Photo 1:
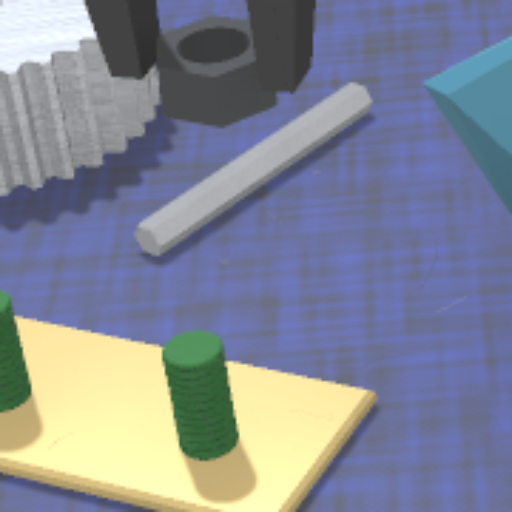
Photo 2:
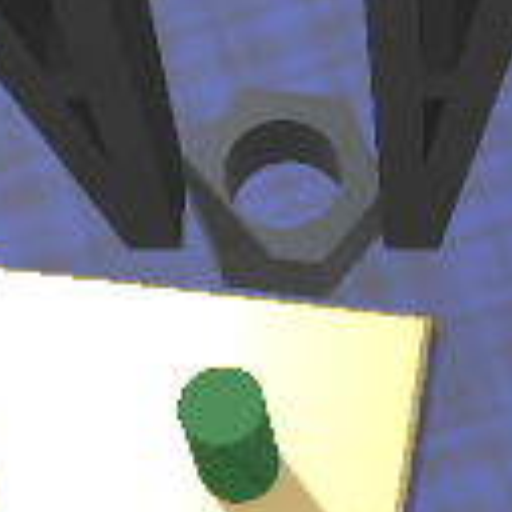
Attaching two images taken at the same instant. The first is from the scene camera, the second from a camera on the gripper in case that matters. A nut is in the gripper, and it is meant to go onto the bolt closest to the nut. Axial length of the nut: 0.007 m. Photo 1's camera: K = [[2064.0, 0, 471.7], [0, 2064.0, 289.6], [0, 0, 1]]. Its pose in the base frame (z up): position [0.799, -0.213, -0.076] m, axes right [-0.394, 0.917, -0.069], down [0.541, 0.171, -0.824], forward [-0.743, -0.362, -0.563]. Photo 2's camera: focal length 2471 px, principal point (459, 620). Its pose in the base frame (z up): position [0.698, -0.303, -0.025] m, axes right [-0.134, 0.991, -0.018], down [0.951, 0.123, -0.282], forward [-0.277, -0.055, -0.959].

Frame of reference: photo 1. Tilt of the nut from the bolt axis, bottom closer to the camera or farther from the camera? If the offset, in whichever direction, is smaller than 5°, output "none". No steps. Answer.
none

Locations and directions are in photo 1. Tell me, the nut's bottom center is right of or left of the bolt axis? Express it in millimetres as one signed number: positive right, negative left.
8.4

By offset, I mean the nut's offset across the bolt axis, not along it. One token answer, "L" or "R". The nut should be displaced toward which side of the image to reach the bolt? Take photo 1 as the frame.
L

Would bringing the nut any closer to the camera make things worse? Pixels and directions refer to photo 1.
Yes

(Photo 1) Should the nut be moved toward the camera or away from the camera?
away from the camera

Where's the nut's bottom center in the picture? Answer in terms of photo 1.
(221, 97)

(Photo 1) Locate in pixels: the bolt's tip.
(192, 347)

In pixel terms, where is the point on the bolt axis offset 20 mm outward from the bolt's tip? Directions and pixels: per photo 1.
(168, 213)

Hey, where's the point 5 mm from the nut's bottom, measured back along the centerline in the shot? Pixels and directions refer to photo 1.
(215, 59)

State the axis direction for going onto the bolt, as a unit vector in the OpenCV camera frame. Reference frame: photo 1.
[0.07, 0.82, 0.56]

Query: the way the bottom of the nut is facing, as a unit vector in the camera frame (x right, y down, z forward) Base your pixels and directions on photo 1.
[0.06, 0.81, 0.58]

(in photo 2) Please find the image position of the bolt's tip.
(220, 405)

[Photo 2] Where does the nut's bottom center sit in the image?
(288, 214)

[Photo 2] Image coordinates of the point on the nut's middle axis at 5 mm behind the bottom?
(284, 184)

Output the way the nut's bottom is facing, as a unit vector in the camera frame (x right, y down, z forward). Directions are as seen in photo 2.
[0.00, 0.27, 0.96]

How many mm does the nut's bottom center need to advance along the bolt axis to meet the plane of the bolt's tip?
36.3 mm

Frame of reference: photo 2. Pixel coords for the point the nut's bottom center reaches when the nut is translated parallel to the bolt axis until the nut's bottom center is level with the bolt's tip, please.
(324, 396)

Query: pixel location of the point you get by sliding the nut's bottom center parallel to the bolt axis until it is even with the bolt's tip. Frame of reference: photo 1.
(260, 351)

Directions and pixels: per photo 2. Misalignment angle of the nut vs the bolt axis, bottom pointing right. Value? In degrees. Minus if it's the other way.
-1

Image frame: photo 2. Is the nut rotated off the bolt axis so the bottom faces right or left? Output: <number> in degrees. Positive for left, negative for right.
1
